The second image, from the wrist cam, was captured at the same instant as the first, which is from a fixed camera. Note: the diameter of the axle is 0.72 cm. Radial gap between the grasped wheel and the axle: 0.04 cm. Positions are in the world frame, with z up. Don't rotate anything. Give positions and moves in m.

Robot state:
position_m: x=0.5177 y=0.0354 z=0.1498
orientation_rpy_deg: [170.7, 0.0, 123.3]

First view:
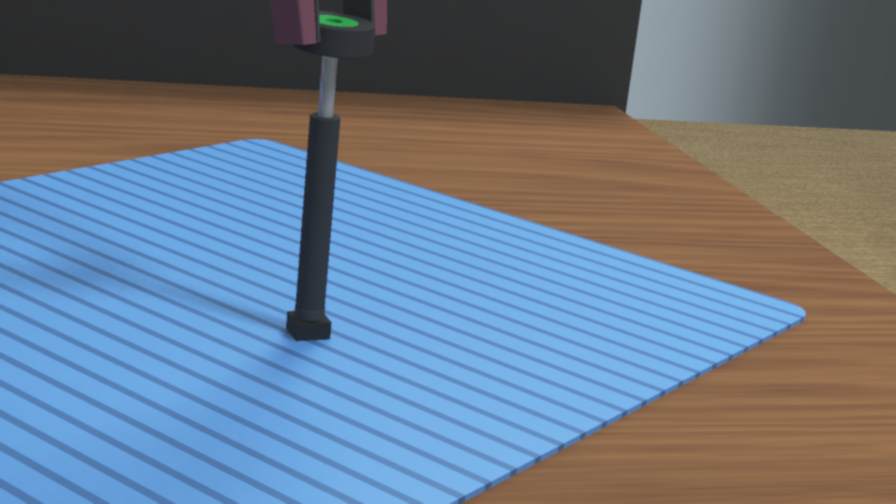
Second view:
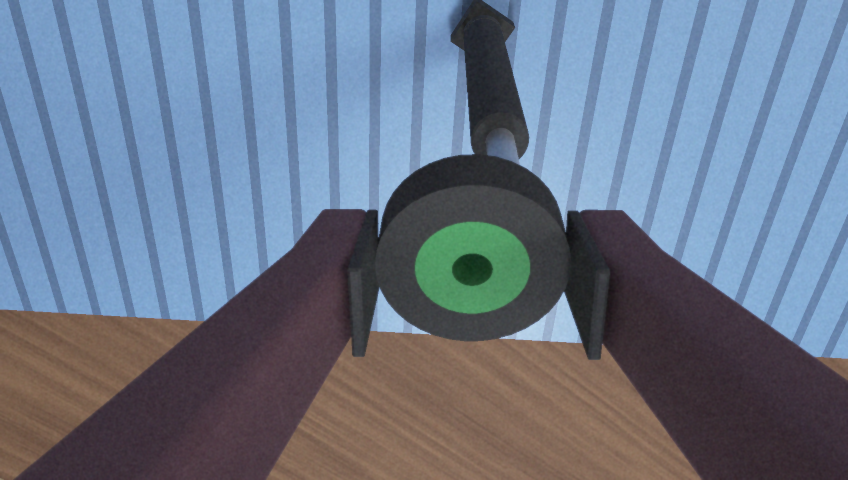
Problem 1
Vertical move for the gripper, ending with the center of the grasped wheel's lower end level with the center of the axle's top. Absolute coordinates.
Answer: x=0.5177 y=0.0354 z=0.1437
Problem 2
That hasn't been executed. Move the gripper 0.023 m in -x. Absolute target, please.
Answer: x=0.4947 y=0.0354 z=0.1498
